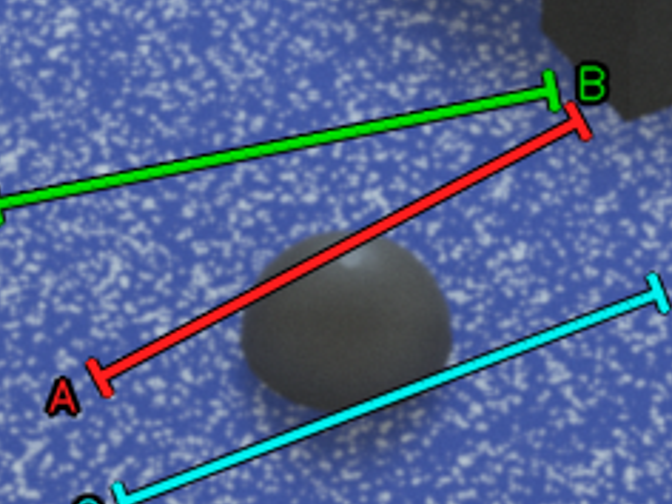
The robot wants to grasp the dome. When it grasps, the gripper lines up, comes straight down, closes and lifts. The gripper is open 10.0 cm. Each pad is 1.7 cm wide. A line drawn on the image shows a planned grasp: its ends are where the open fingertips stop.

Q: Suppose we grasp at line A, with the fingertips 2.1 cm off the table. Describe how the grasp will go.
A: The fingers miss it, and close on air.
